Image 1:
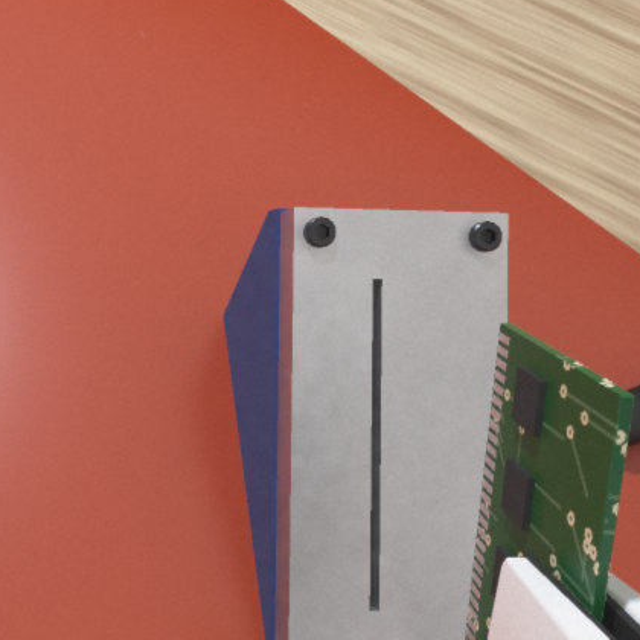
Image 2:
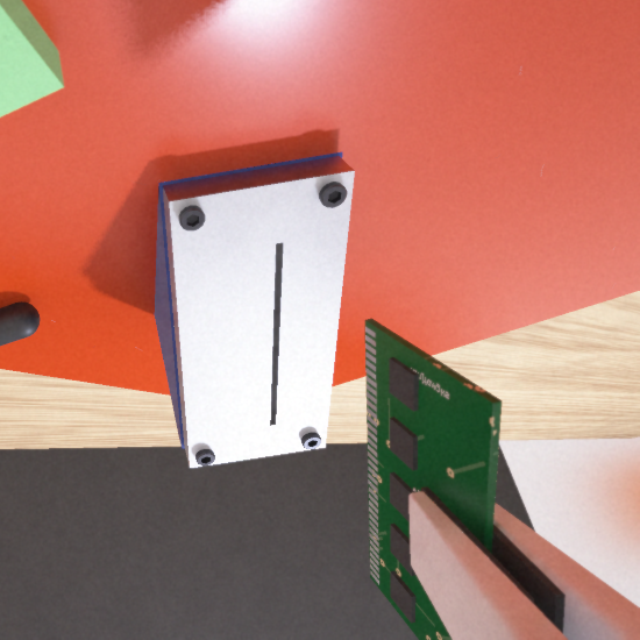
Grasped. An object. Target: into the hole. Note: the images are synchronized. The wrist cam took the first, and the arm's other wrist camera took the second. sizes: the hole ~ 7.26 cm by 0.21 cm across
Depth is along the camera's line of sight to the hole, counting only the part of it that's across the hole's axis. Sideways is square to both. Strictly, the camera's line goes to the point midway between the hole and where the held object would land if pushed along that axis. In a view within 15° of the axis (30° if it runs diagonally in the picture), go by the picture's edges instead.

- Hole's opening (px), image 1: [376, 443]
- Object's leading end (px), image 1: [480, 538]
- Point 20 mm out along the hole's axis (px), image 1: [418, 458]
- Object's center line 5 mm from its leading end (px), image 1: [493, 553]
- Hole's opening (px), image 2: [276, 343]
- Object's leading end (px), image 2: [370, 458]
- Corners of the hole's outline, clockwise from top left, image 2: [275, 246], [283, 245], [276, 422], [270, 423]
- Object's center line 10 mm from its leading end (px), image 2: [397, 485]
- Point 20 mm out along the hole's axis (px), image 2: [299, 389]
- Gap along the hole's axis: 52.2 mm
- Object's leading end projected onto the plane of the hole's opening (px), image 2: [292, 321]
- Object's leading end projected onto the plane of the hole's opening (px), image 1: [354, 478]
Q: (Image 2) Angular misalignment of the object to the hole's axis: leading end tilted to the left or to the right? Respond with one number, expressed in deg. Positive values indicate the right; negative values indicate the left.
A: -12.3
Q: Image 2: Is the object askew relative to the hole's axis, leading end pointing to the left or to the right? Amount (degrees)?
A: Left, 12.3 degrees
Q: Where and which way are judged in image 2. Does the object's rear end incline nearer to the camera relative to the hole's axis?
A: Yes
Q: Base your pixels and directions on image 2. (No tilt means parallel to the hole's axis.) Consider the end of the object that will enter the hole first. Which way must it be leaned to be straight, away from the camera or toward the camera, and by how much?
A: Toward the camera, 9.6°
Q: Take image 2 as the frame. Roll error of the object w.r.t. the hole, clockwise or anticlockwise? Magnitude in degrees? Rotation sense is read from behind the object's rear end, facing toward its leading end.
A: Anticlockwise, 0.4 degrees
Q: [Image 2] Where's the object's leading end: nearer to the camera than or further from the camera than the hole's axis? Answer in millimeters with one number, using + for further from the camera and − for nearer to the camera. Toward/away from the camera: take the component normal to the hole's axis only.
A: -5.3
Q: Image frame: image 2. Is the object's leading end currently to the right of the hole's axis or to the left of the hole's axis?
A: Right
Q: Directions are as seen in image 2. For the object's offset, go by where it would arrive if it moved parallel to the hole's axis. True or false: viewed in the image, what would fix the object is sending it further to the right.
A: False
